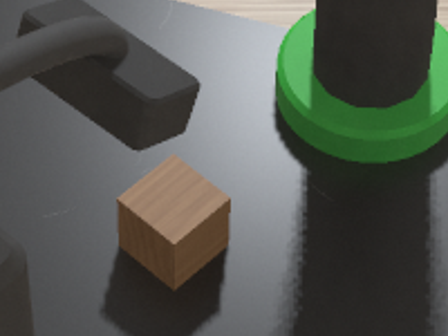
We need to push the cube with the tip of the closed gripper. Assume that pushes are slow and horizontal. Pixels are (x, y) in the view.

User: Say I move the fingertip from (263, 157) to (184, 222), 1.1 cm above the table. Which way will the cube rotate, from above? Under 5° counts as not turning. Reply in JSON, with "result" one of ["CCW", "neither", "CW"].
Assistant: {"result": "neither"}
